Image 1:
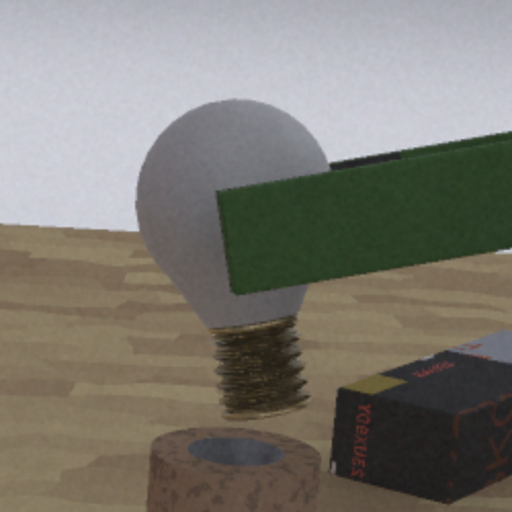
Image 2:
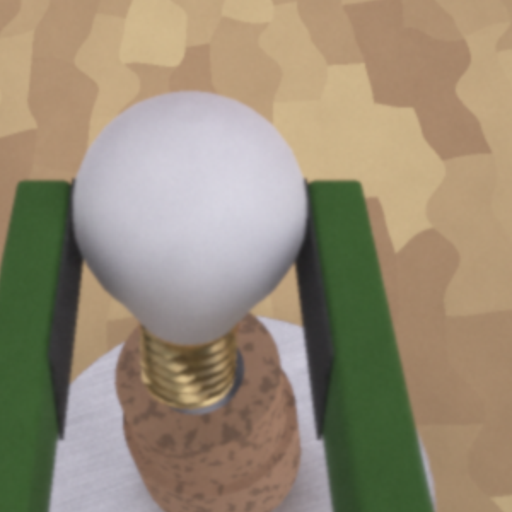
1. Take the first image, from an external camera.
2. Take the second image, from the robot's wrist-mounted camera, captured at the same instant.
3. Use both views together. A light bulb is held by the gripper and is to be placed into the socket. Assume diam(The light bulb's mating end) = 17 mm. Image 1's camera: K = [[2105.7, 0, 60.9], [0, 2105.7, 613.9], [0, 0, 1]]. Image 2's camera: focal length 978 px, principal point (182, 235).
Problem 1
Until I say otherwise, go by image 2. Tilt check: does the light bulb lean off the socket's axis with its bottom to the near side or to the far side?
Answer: near side

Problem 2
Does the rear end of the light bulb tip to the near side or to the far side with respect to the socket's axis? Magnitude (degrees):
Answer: 11° to the far side

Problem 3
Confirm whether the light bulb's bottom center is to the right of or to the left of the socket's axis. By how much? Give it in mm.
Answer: 1.7 mm left

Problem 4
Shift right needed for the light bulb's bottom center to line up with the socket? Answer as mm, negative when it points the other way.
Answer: 1.7

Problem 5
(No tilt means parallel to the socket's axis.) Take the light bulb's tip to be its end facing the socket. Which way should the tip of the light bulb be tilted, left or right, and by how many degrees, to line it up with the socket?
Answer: Right, 11 degrees

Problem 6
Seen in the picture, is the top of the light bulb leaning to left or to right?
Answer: right

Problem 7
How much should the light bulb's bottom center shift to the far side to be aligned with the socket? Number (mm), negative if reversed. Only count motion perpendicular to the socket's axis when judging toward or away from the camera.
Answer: 4.6

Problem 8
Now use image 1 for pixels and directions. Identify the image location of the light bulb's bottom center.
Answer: (266, 411)

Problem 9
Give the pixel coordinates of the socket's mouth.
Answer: (235, 451)

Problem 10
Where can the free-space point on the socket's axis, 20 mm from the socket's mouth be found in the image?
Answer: (244, 344)

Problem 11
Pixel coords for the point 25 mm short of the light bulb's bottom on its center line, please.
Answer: (245, 273)

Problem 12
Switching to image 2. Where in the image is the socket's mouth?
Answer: (197, 370)

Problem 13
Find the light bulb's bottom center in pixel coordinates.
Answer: (188, 374)

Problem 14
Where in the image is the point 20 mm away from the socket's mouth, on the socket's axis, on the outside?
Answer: (181, 315)

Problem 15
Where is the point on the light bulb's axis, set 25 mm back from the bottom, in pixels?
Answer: (189, 271)

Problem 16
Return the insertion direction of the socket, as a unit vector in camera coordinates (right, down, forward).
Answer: [0.14, 0.58, 0.80]

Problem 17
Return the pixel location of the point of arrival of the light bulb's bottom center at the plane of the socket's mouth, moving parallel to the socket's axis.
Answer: (194, 394)

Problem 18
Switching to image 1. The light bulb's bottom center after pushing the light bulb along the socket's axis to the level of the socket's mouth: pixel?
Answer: (262, 453)

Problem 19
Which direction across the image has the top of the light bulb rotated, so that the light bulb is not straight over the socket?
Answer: Left
